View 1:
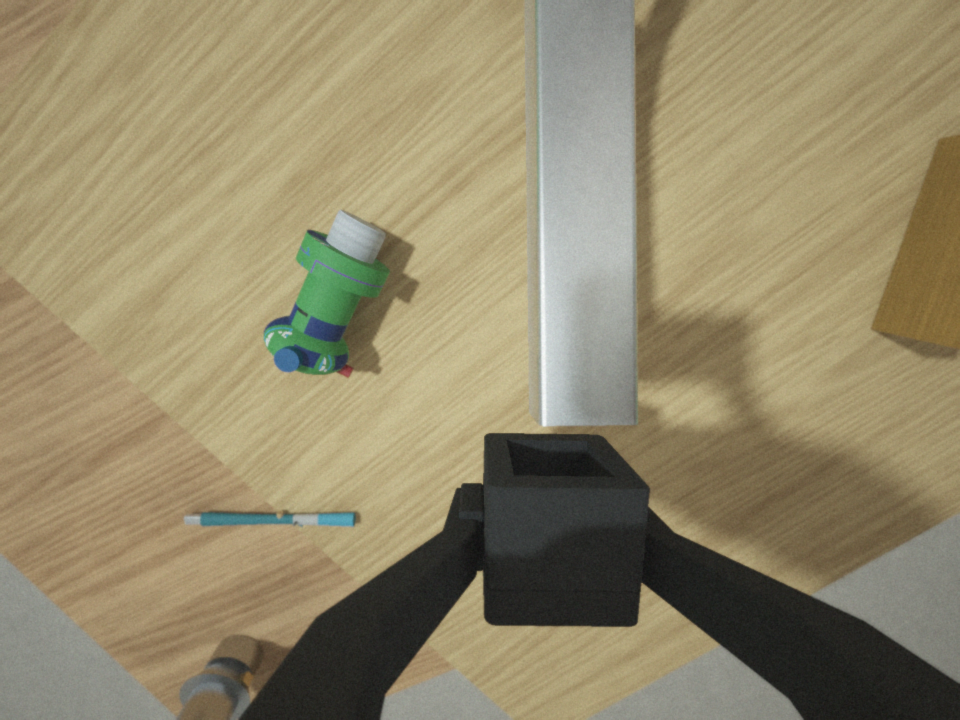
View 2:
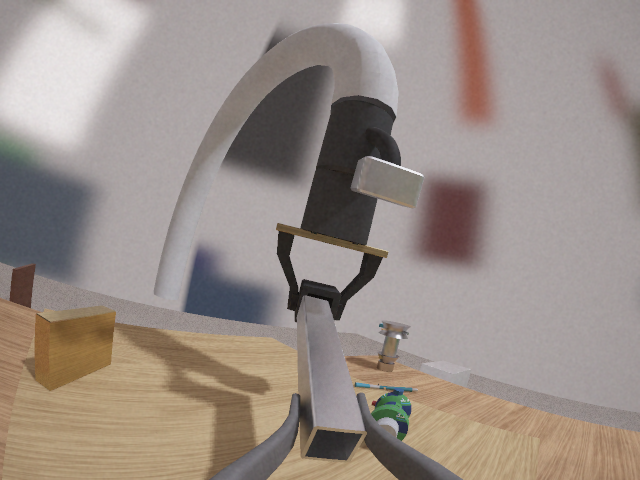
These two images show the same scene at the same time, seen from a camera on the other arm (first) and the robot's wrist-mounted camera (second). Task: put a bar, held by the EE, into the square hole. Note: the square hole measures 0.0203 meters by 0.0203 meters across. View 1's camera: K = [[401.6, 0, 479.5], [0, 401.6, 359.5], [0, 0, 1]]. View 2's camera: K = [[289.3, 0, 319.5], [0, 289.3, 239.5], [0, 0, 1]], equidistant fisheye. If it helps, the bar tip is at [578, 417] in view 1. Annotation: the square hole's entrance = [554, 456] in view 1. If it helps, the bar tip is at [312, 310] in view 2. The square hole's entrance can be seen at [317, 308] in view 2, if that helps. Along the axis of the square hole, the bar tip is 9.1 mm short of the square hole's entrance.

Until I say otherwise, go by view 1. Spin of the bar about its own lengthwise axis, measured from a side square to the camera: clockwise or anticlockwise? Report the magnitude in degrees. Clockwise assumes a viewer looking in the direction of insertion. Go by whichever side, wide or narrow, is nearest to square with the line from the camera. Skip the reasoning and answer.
13 degrees anticlockwise
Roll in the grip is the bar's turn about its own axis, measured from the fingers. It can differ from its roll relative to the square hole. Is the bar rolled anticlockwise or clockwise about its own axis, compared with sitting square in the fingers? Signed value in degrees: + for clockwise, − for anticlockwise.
17
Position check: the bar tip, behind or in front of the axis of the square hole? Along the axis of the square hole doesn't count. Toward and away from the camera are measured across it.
behind
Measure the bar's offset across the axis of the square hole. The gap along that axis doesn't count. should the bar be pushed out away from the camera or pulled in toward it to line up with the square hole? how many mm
pulled in toward the camera, 1 mm
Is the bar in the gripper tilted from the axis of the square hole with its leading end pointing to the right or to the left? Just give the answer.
right
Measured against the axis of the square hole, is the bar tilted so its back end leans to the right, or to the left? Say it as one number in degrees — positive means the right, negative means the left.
-4
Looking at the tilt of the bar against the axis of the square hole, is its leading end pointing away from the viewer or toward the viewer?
toward
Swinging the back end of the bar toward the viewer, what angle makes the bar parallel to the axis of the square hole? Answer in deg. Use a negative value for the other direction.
8
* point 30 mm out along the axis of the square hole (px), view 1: [561, 322]
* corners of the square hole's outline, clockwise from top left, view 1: [506, 439], [587, 441], [615, 476], [514, 475]
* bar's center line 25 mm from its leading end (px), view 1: [576, 304]
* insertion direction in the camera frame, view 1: [-0.02, 0.99, 0.15]
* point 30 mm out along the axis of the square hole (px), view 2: [321, 319]
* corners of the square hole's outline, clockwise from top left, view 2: [308, 292], [333, 298], [327, 322], [302, 317]
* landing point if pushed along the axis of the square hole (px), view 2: [311, 306]
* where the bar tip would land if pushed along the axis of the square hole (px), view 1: [575, 456]
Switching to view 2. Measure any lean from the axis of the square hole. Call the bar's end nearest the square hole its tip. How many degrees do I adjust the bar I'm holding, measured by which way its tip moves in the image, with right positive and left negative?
-2°
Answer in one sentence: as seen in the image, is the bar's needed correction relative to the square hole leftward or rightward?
Its needed correction is rightward.
